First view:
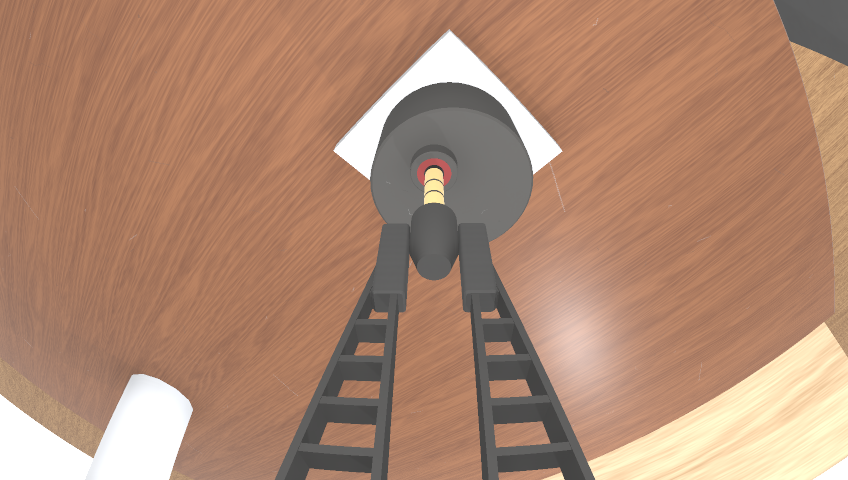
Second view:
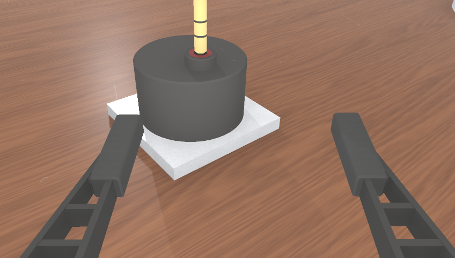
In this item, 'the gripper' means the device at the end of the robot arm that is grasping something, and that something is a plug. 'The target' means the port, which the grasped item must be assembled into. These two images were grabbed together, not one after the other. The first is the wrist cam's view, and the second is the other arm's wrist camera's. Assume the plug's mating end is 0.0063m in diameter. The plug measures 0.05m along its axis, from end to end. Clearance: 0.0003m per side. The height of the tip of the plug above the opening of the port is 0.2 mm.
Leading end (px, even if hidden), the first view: (434, 174)
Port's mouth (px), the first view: (434, 173)
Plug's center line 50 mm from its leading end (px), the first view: (434, 266)
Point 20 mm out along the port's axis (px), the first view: (434, 203)
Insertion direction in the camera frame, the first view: [0.02, -0.60, 0.80]
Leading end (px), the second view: (200, 52)
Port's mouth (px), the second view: (200, 52)
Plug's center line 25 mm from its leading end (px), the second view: (200, 3)
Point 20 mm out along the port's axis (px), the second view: (199, 14)
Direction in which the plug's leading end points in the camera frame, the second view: [-0.03, 0.81, 0.58]
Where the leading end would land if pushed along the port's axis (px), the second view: (200, 52)
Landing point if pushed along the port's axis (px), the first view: (434, 174)
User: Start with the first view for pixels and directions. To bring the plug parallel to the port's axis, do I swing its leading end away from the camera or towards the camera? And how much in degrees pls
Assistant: 0°
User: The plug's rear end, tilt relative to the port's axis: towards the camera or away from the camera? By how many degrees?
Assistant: 0°
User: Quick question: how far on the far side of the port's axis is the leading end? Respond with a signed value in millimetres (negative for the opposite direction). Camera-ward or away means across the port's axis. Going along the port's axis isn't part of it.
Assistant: 0.3
